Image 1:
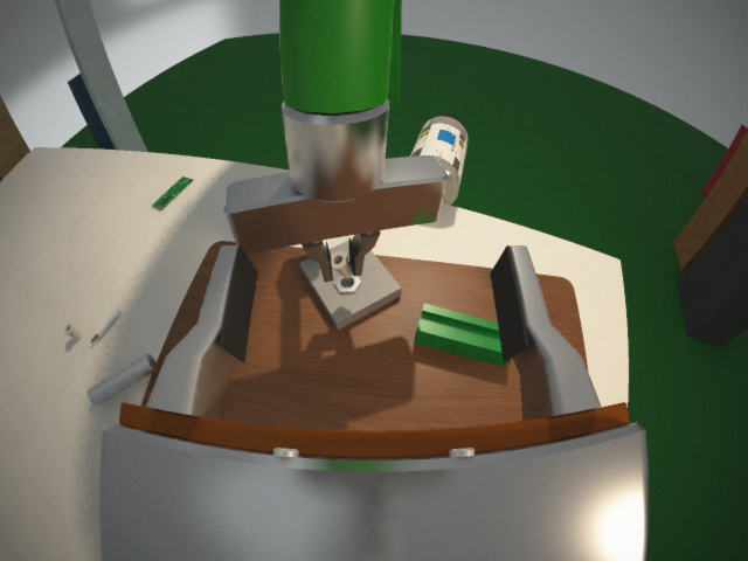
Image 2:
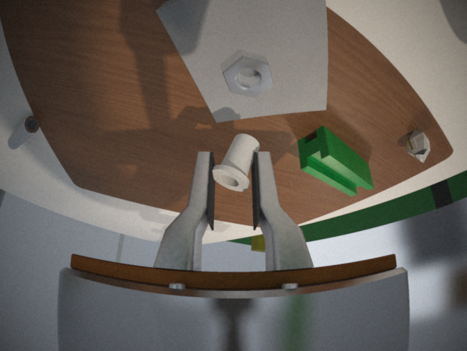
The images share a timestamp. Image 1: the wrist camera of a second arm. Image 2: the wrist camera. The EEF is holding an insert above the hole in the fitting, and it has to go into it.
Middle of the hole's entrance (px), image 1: (347, 281)
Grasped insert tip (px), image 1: (347, 272)
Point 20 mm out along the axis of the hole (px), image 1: (345, 268)
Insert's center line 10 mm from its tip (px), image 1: (342, 266)
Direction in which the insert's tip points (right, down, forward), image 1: [0.33, 0.47, 0.82]
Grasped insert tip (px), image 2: (247, 142)
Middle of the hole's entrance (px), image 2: (249, 79)
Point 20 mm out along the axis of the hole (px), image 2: (248, 109)
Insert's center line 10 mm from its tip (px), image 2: (238, 161)
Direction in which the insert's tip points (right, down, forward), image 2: [0.38, -0.82, 0.42]
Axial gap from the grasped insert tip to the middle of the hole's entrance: 28.7 mm
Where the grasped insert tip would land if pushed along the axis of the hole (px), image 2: (248, 97)
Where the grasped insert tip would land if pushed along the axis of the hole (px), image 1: (350, 292)

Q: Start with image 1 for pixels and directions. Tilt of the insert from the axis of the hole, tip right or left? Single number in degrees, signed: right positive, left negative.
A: 19

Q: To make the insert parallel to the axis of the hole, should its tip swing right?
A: No

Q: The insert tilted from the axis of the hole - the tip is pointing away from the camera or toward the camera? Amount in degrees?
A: 2° away

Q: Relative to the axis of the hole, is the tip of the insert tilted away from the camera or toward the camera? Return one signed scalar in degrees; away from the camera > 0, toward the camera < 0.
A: 2

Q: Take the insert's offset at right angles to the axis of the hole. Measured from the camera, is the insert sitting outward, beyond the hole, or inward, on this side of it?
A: Inward

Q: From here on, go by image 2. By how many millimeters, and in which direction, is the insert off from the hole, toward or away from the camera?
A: 11.6 mm away from the camera
